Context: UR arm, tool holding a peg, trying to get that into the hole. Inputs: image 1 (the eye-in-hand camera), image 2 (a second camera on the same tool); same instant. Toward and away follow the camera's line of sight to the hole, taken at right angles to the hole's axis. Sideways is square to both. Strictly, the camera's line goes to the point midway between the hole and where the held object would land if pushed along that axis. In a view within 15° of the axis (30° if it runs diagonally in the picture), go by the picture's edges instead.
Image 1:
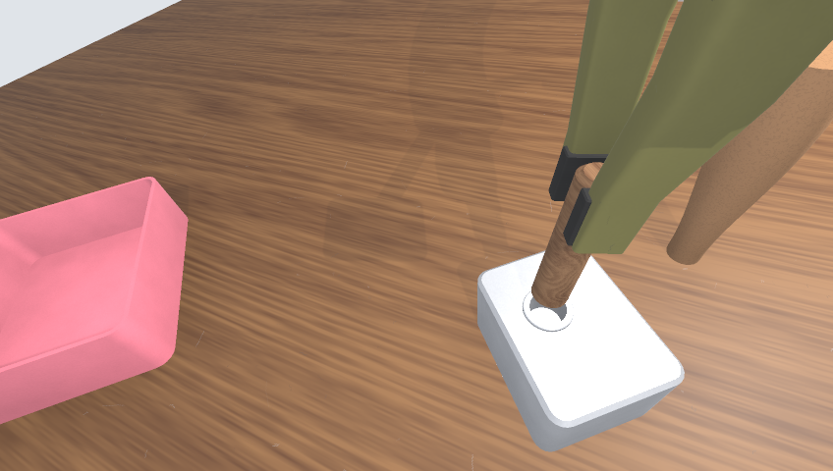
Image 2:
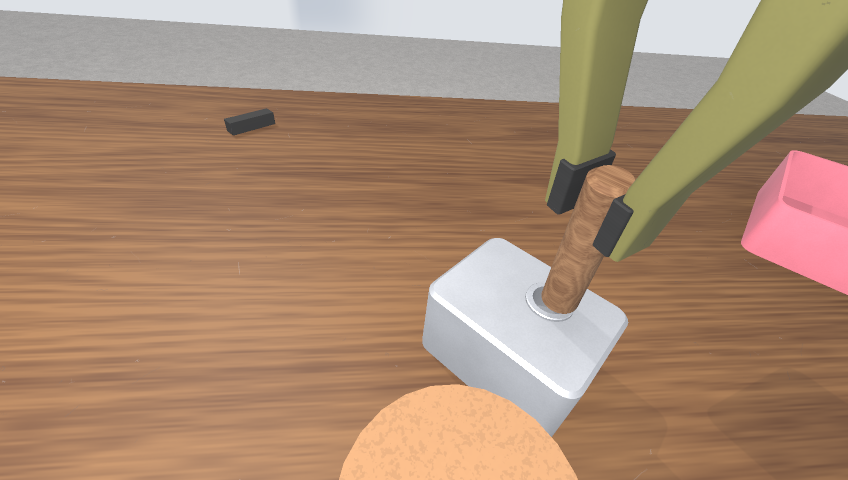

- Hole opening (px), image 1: [548, 307]
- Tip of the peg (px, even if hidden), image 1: [548, 295]
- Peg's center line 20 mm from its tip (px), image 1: [560, 267]
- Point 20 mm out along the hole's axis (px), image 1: [555, 282]
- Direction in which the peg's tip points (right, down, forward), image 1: [0.00, 0.69, 0.73]
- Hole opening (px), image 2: [550, 299]
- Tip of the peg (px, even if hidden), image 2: [558, 301]
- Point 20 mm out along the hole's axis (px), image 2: [564, 269]
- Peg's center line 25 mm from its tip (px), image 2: [574, 264]
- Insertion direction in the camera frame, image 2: [-0.08, 0.75, 0.66]
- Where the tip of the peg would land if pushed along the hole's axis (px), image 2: [556, 306]
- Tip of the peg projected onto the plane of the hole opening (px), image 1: [546, 299]
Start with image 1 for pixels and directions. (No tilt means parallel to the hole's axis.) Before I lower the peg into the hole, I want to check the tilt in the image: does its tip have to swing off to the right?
Yes
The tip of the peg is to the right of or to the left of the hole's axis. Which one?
Left
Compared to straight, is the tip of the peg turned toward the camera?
Yes
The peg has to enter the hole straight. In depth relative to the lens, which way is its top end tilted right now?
Away from the lens
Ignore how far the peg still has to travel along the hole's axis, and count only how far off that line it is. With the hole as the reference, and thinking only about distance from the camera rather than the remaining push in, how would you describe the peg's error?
Further from the camera than the target
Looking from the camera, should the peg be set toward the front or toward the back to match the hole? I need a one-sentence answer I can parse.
It should be set toward the front.
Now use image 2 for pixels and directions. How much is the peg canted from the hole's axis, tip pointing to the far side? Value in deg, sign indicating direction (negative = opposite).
7.0
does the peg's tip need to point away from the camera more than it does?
no
